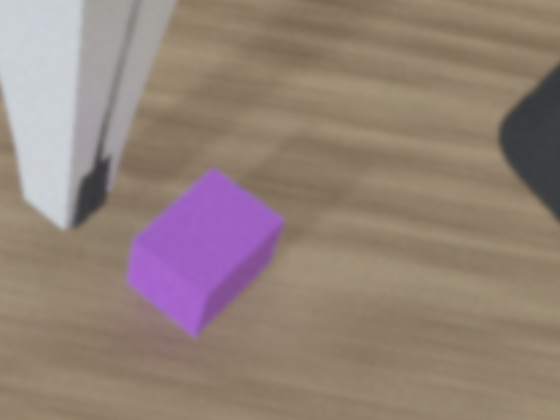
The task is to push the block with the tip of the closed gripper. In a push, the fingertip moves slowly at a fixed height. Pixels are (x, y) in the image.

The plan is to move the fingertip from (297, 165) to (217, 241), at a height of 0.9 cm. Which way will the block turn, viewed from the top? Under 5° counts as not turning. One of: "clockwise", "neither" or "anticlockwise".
neither
